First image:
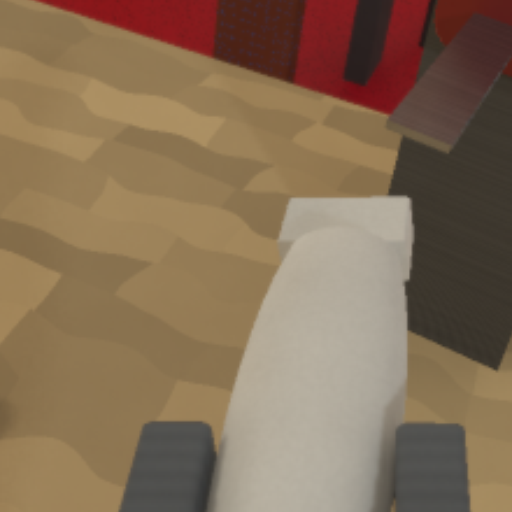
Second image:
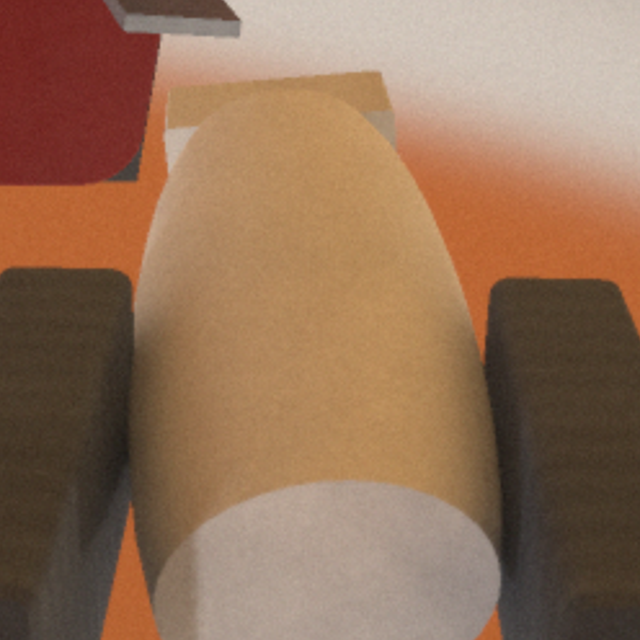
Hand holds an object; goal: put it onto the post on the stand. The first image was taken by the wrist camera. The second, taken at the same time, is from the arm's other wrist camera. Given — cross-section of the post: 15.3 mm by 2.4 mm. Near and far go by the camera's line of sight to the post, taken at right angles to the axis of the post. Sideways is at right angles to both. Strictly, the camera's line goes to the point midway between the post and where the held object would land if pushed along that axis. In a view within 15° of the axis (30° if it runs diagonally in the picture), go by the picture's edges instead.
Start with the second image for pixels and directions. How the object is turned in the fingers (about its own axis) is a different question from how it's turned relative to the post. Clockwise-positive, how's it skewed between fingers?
-5.1°
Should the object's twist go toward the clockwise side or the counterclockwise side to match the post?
clockwise
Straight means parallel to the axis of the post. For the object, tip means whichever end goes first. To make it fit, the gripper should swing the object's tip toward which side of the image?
Left
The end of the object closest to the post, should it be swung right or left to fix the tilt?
It should be swung left.
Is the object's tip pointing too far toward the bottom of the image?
Yes
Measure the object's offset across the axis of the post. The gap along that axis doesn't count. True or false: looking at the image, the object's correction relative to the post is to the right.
False
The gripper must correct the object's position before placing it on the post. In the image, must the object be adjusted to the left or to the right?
To the left
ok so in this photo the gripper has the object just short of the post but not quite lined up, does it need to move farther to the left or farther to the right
farther to the left
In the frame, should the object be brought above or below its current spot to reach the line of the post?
Below
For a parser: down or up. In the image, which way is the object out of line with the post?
up
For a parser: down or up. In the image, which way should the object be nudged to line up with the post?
down
